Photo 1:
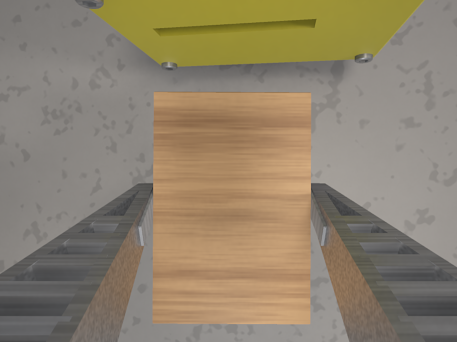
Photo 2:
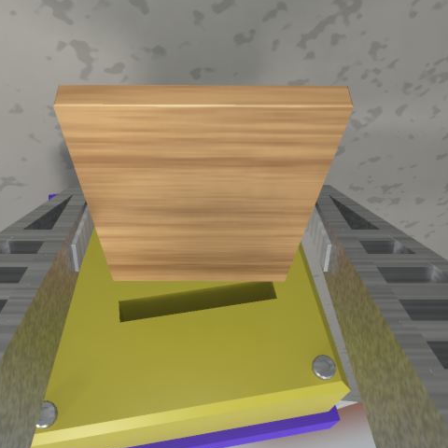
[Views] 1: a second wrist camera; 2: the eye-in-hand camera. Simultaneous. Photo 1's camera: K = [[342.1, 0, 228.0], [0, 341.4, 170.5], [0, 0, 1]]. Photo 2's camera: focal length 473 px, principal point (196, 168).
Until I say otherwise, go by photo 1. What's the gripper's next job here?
Roll the held panel 9.0° counterclockwise, as seen from its back end. Then push it straight in.
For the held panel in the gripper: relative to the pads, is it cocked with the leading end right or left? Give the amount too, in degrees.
Right, 0.3°
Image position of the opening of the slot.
(233, 28)
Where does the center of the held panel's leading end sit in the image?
(232, 93)
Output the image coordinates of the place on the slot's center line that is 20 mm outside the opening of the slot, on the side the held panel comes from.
(232, 105)
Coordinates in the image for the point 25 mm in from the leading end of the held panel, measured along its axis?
(231, 189)
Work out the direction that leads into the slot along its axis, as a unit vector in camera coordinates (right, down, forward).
[0.00, -1.00, -0.03]
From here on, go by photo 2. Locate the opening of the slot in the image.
(198, 299)
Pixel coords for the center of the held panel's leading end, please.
(199, 273)
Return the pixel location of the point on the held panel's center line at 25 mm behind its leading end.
(200, 220)
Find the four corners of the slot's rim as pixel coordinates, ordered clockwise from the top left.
(118, 301), (271, 278), (277, 298), (119, 322)
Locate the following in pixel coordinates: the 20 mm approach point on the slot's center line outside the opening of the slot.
(198, 265)
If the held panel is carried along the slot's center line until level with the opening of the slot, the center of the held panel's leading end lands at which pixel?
(198, 301)
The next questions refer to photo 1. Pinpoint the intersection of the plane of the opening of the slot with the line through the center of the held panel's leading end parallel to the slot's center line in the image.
(232, 27)
